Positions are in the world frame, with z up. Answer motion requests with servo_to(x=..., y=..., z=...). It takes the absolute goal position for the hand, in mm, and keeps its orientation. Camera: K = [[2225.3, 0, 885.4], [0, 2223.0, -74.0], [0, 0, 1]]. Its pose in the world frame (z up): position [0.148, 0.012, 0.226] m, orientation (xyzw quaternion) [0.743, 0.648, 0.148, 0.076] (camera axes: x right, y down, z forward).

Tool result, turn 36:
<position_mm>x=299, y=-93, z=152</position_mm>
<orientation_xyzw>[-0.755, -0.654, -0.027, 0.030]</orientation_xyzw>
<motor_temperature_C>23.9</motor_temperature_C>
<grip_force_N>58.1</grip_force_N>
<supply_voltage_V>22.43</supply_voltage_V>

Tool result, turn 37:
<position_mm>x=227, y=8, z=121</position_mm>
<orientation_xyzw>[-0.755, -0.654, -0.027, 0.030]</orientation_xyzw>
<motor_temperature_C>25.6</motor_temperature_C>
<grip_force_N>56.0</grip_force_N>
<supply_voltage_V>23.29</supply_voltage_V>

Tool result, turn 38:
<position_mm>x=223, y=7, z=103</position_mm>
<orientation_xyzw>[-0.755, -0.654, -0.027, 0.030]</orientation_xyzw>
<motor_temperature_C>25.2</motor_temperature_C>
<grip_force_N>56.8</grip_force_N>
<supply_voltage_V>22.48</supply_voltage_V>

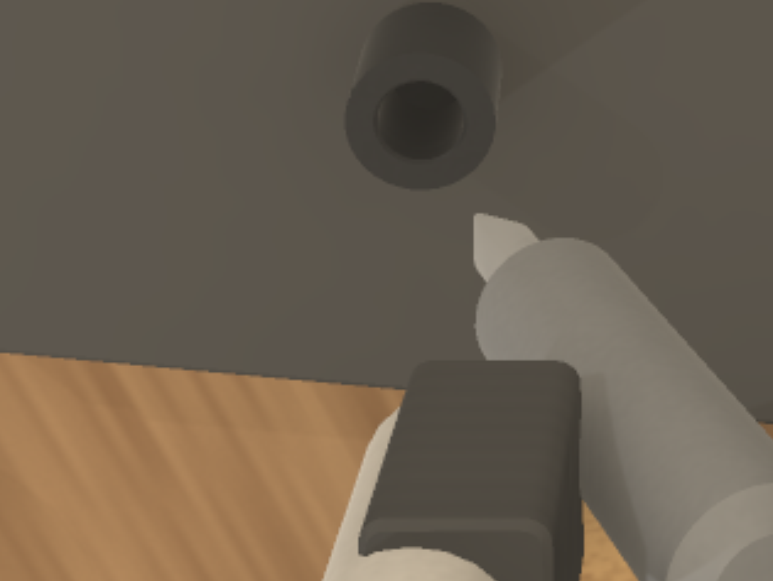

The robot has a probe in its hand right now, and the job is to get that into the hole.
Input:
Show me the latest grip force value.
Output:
56.8 N

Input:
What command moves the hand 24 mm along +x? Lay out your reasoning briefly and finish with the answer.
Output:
Now at x=223, y=7, z=103
Move by x=24, y=0, z=0
x: 223 + 24 = 247
y: 7 + 0 = 7
z: 103 + 0 = 103
So: servo_to(x=247, y=7, z=103)
